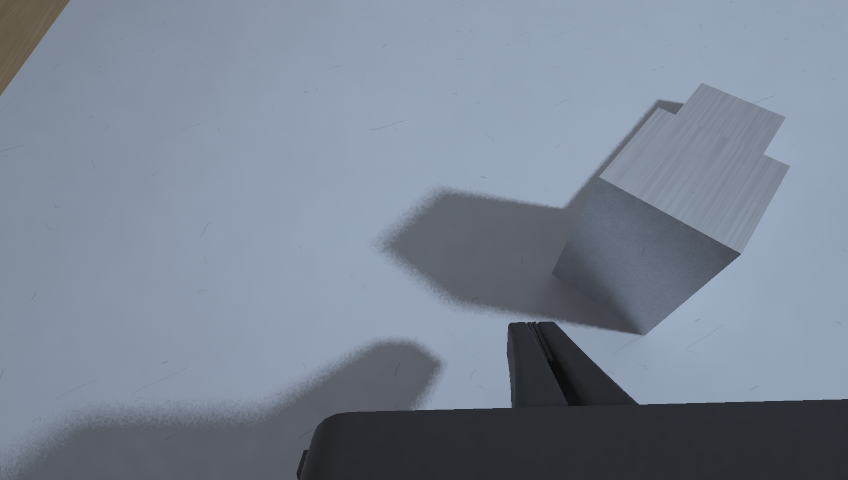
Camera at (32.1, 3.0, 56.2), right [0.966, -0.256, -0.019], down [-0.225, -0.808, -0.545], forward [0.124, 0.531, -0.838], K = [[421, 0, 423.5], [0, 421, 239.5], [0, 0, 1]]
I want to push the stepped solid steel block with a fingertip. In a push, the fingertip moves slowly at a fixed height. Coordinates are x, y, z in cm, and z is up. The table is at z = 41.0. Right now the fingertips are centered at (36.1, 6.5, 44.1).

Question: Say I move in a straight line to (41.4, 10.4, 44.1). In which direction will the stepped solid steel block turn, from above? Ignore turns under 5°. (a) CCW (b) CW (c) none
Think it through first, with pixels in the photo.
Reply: The push goes from (530, 338) to (626, 201).
In the photo, it goes mostly up.
The center of mass is at (669, 201). Projected to the push's height, it's at (681, 185).
The push's line passes left of the center of mass.
Pushing up, left of the center of mass, turns it clockwise.
Answer: b
